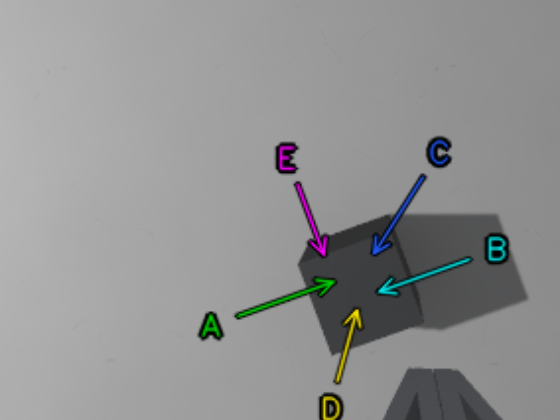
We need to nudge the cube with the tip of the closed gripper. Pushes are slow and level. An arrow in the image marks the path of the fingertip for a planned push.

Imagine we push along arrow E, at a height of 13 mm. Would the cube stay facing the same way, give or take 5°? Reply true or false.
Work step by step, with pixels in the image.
The push goes from [297, 184] to [323, 254].
In the image, it goes mostly down.
The center of mass is at [362, 280]. Projected to the push's height, it's at [362, 275].
The push's line passes left of the center of mass.
Pushing down, left of the center of mass, turns it counterclockwise.
Answer: false
